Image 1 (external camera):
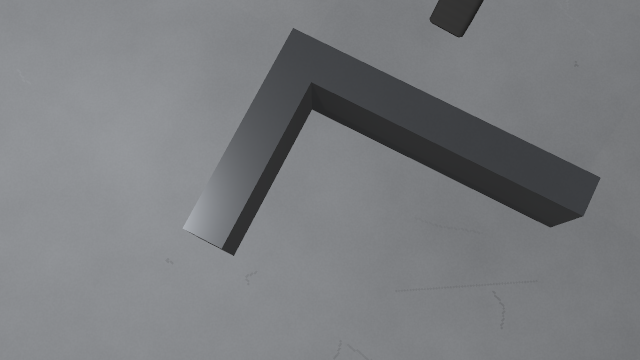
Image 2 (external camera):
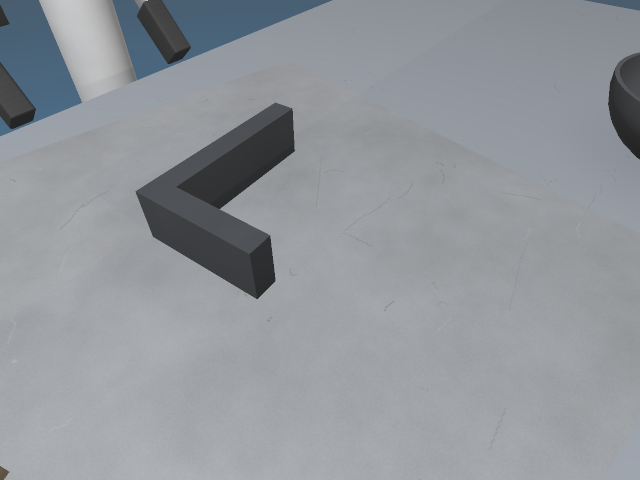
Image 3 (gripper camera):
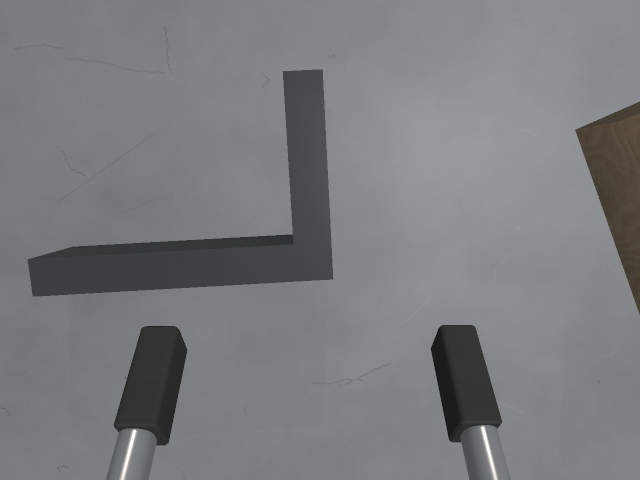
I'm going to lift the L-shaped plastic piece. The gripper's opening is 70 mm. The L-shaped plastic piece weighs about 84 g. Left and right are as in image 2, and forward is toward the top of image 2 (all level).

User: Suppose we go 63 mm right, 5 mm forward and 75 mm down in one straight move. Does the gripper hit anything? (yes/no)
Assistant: yes
